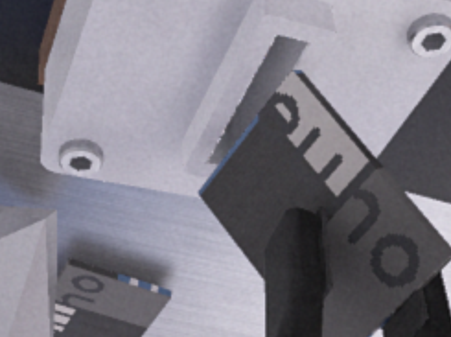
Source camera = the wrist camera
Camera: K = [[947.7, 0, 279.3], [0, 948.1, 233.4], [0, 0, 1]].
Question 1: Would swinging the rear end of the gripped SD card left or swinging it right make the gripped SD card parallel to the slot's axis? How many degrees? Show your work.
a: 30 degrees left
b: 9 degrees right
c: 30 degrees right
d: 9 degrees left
Leading end at x=246, y=133
30 mm back along its center line: x=382, y=303
If it were straight, that would be at x=267, y=323
The difference has a component of 120.8 px right
At about 8.1 px/mm, that's 120.8 / 8.1 = 14.9 mm
Its rear end leans asin(14.9 / 30) = 30° that way, so its leading end points left
Final answer: a

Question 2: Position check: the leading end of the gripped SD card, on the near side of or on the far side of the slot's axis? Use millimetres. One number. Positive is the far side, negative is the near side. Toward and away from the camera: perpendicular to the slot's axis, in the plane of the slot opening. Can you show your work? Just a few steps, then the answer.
Leading end at x=246, y=133, slot at x=254, y=108
Gap along the axis ≈ 2.5 mm
Pushed straight in, it lands at x=244, y=119
Its miss has a component of 10.2 px to the far side
Scale that way ≈ 4.92 px/mm
Offset = 10.2 / 4.92 = 2.1 mm
Final answer: 2.1

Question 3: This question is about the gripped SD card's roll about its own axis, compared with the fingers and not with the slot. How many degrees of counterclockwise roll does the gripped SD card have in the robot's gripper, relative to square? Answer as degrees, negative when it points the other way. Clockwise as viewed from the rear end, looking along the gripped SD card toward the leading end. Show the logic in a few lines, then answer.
Across its leading end, its midline runs from x=201, y=191 to x=296, y=69
Square in the fingers, that would run from x=216, y=187 to x=281, y=71
So it's rolled about 15° clockwise
Final answer: -15

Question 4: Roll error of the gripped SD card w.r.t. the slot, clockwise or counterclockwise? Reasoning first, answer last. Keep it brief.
Across its leading end, its midline runs from x=201, y=191 to x=296, y=69
Matched to the slot, that would run from x=216, y=187 to x=280, y=71
So it's rolled about 15° clockwise
Final answer: Clockwise

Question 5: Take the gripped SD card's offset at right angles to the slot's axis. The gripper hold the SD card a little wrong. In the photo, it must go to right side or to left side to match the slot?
Right side

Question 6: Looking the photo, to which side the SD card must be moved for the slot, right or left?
Right

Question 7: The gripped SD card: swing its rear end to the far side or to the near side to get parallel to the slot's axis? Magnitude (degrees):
15 degrees to the near side

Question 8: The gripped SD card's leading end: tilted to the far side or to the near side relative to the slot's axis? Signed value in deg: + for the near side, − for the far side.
15

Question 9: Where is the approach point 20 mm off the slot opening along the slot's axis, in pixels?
x=268, y=226
